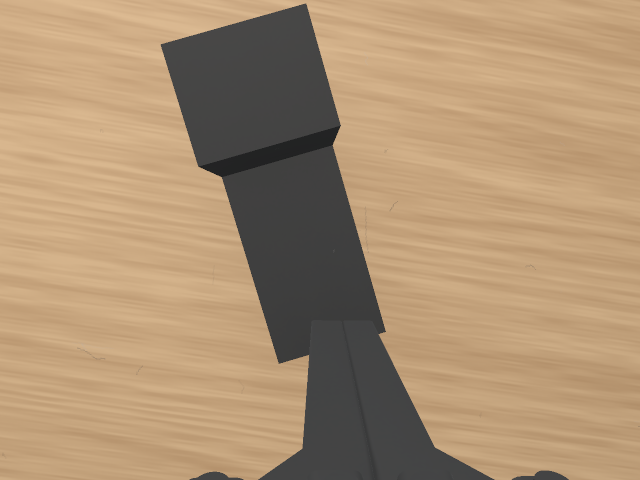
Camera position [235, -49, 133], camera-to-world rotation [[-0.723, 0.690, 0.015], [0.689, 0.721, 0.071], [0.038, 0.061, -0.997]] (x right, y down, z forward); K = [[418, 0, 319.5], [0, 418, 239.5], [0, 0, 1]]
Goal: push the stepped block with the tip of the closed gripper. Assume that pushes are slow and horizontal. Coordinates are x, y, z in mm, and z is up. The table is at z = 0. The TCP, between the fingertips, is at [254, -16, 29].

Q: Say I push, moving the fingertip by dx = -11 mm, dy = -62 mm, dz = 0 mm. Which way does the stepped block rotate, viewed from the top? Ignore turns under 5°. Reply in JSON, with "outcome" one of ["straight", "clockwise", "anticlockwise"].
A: {"outcome": "clockwise"}

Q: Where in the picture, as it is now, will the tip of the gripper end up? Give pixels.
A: [200, 149]

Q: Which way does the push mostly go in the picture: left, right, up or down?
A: up

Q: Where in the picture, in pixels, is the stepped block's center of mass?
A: [283, 180]

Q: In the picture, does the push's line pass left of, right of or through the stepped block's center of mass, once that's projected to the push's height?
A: Left of it
